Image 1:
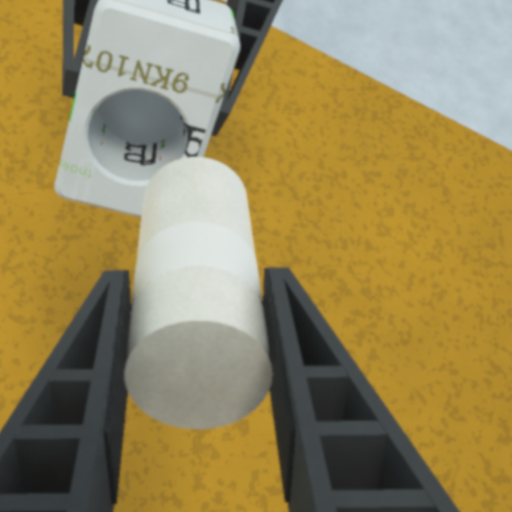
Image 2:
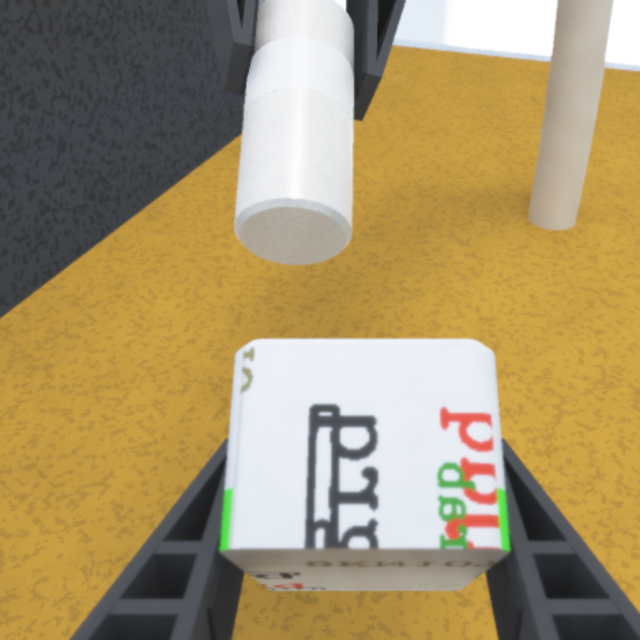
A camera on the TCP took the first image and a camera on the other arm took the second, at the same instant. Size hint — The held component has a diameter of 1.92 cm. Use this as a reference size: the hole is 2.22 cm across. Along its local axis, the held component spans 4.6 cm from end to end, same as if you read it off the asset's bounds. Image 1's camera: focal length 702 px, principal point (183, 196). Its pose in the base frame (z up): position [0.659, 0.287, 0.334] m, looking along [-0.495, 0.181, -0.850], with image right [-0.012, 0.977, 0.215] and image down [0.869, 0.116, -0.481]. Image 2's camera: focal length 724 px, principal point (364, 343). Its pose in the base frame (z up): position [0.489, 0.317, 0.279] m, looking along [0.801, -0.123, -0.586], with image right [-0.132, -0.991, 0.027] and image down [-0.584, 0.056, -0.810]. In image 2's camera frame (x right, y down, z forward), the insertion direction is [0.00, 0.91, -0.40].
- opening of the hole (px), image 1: (137, 138)
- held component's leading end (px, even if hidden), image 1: (195, 200)
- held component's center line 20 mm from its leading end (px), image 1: (196, 263)
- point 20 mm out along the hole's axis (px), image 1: (131, 181)
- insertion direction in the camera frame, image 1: [0.00, -0.49, 0.87]
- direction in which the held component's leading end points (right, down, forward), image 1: [0.01, -0.50, 0.87]
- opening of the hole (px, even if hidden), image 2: (365, 410)
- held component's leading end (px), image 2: (293, 237)
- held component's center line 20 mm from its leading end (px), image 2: (298, 140)
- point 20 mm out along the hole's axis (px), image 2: (365, 293)
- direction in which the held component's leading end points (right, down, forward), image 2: [0.00, 0.91, -0.41]
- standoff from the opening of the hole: 28 mm
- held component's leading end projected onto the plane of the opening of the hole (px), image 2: (285, 402)
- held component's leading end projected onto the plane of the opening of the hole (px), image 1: (193, 137)
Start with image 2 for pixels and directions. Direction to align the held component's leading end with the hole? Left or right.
right
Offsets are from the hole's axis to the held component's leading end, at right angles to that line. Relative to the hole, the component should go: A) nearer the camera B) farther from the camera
B
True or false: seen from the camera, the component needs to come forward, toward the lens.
False
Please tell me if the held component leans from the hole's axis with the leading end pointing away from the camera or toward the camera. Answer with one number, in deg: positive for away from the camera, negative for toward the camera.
-0.6
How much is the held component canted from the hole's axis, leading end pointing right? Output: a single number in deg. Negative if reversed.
-0.1
